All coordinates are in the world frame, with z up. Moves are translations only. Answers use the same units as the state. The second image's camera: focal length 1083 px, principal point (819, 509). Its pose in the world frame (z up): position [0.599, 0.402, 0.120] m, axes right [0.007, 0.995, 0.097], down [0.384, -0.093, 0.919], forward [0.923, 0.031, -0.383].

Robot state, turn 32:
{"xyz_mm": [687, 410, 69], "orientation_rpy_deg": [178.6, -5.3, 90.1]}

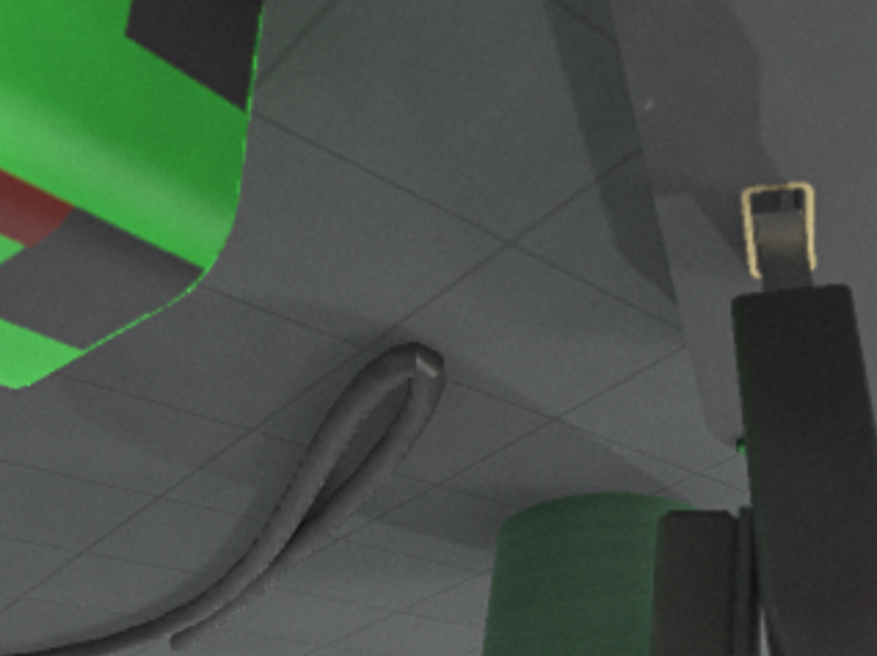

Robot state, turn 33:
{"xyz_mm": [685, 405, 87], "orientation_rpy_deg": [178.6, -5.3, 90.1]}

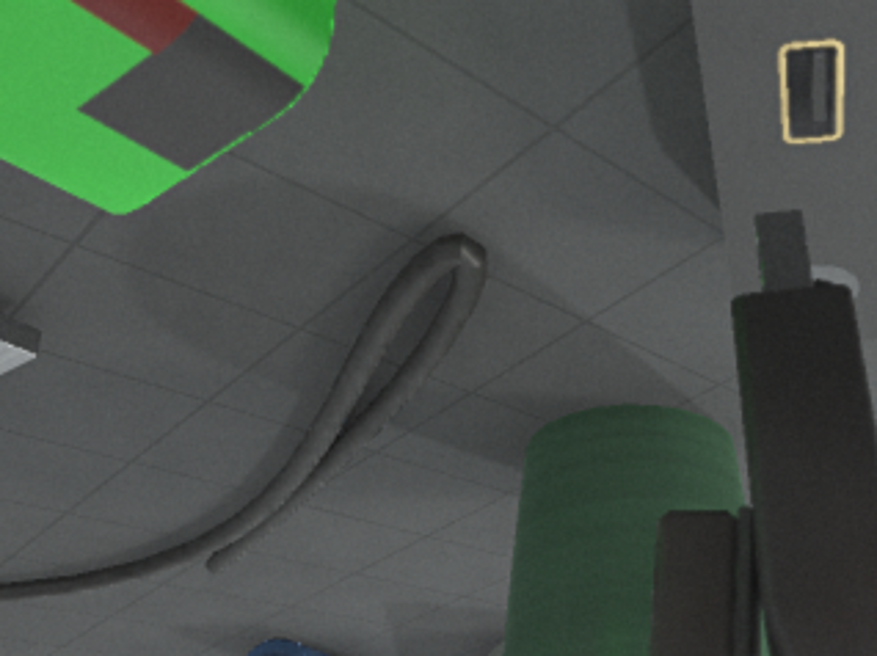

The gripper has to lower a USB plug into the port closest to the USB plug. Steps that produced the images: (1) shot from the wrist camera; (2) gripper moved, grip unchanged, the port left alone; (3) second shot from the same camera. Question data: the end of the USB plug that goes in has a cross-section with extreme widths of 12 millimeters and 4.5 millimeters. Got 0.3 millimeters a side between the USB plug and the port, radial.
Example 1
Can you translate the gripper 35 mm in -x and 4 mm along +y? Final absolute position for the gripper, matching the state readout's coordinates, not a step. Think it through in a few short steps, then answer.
Now at [685, 405, 87]
Move by [-35, 4, 0]
x: 685 - 35 = 650
y: 405 + 4 = 409
z: 87 + 0 = 87
Answer: [650, 409, 87]
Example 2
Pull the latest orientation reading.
[178.6, -5.3, 90.1]
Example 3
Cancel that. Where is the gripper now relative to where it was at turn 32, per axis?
[-2, -5, 18]
